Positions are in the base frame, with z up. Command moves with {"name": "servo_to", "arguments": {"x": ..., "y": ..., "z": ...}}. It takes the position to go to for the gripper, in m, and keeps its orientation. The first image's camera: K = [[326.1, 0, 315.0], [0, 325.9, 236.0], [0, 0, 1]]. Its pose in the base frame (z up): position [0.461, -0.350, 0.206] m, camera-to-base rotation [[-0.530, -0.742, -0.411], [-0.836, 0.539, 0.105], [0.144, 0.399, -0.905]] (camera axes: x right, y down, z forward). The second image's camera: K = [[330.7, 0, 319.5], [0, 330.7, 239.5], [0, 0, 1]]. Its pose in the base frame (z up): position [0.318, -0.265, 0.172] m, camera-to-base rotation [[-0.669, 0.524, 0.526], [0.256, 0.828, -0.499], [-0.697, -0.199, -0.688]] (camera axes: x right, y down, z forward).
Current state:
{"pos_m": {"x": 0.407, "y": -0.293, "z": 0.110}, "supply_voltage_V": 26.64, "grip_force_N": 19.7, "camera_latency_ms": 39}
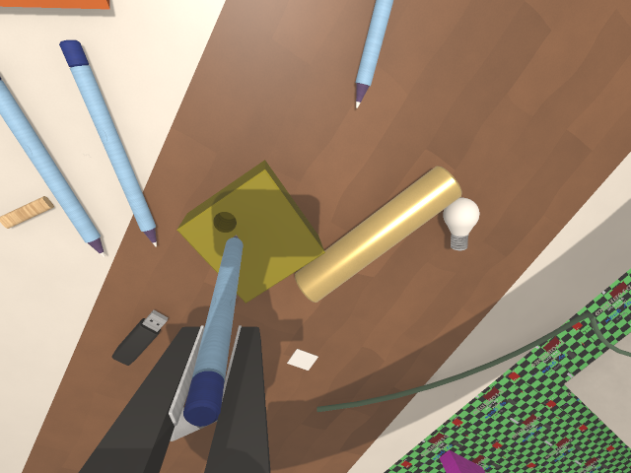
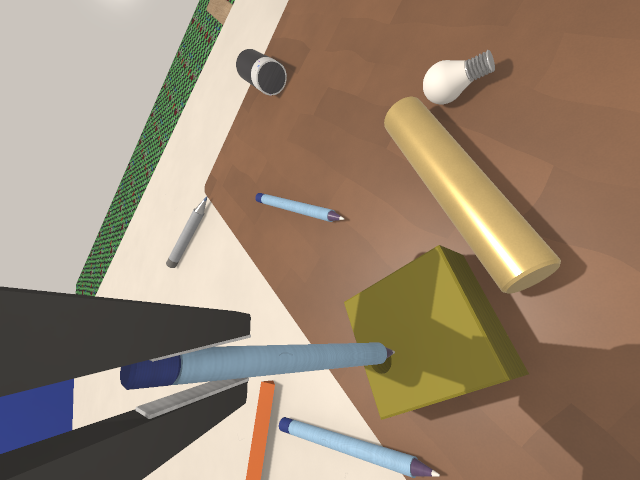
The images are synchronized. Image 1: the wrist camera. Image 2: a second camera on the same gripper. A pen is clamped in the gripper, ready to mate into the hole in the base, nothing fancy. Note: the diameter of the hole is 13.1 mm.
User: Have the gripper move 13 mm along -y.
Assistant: {"name": "servo_to", "arguments": {"x": 0.407, "y": -0.306, "z": 0.110}}
